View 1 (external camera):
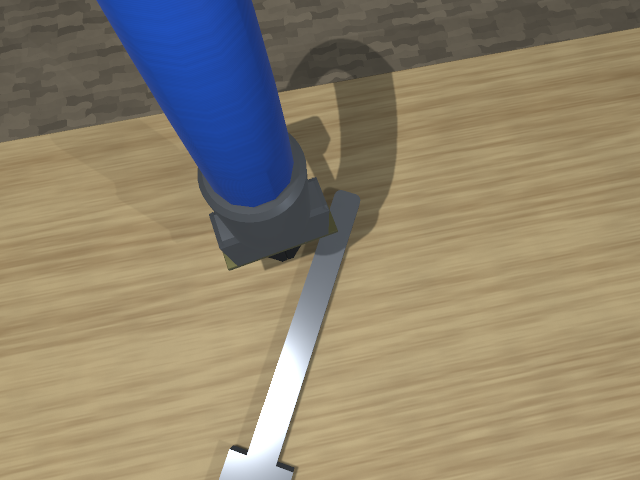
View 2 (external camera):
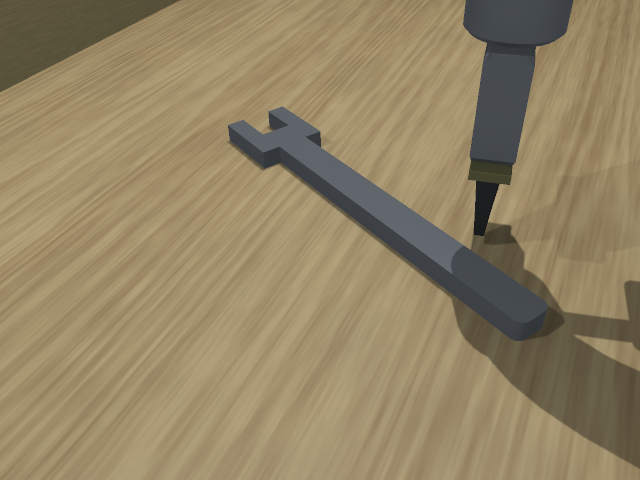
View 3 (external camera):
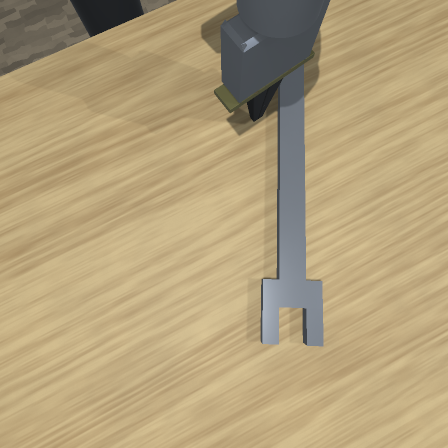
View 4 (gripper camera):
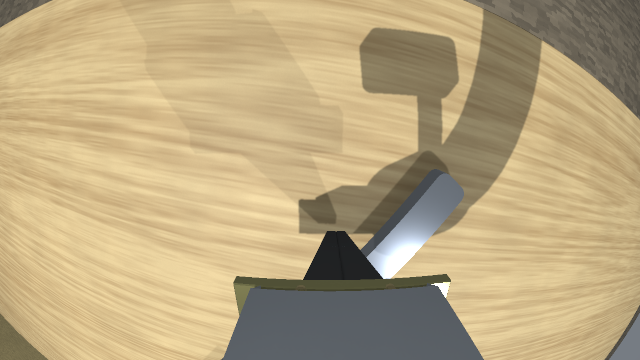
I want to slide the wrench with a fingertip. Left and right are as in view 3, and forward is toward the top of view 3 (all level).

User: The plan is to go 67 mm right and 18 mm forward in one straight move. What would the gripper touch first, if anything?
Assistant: The wrench
